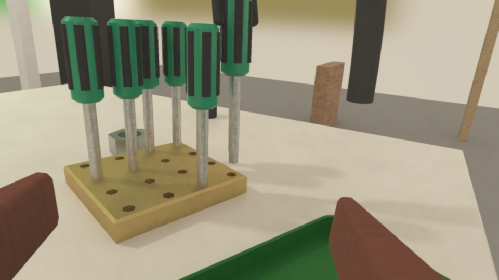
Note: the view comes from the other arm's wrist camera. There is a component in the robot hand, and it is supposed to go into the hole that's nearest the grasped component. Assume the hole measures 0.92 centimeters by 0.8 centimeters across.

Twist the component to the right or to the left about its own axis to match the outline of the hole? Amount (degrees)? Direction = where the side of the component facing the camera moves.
Unclear from this view: probably between 0° and 44° right. A closer look or another angle would help.
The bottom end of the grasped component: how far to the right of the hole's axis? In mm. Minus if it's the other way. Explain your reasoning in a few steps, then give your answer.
Bottom at (233, 162), hole at (231, 174)
Gap along the axis ≈ 10.7 mm
Pushed straight in, it lands at (232, 173)
Its miss has a component of 1.4 px to the right
Scale that way ≈ 1.17 px/mm
Offset = 1.4 / 1.17 = 1.2 mm
Answer: 1.2
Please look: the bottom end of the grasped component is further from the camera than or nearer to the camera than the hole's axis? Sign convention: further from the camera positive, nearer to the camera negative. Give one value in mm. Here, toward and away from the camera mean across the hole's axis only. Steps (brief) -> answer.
Bottom at (233, 162), hole at (231, 174)
Gap along the axis ≈ 10.7 mm
Pushed straight in, it lands at (232, 173)
Its miss has a component of 0.7 px further from the camera
Scale that way ≈ 0.5 px/mm
Offset = 0.7 / 0.5 = 1.4 mm
Answer: 1.4
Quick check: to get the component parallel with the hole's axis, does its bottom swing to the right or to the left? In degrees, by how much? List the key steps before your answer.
Bottom at (233, 162)
50 mm back along its center line: (234, 104)
If it were straight, that would be at (235, 104)
The difference has a component of 1.0 px to the left
At about 1.26 px/mm, that's 1.0 / 1.26 = 0.8 mm
Its upper end leans asin(0.8 / 50) = 1° that way, so its bottom points to the right
Answer: left, 1°
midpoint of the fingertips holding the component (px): (236, 25)
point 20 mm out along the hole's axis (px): (232, 152)
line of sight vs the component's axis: 68°
